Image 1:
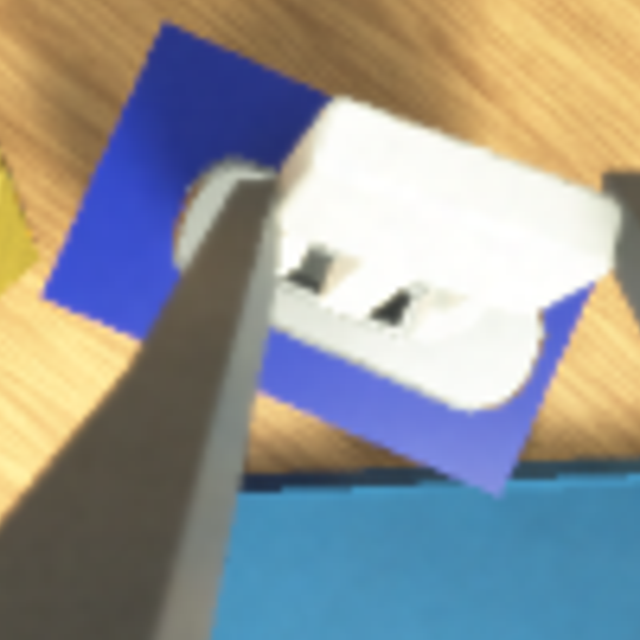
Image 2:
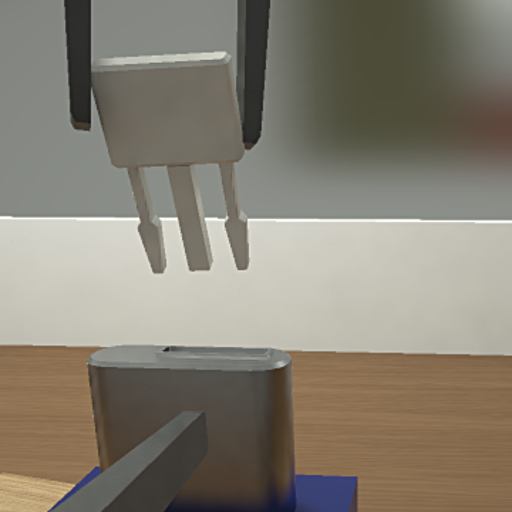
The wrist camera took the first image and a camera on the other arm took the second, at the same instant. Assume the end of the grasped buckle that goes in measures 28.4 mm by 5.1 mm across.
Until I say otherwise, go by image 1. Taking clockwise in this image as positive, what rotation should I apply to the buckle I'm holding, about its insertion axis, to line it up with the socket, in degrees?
+5°
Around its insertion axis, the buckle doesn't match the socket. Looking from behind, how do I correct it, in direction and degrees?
Clockwise by 5°
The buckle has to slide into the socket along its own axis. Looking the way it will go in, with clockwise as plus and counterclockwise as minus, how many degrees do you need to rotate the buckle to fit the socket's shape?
+5°
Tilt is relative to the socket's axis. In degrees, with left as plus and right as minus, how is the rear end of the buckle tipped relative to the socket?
-9°
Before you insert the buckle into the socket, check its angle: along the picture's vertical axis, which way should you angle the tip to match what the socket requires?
Up
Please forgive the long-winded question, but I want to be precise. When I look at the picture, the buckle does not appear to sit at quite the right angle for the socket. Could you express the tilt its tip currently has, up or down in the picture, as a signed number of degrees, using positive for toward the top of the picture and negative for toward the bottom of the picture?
-17°
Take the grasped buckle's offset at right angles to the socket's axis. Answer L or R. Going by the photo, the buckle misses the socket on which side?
R
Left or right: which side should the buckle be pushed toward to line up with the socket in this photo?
left
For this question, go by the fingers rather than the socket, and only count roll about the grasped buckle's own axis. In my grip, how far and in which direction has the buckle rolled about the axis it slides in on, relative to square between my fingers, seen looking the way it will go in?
17° clockwise
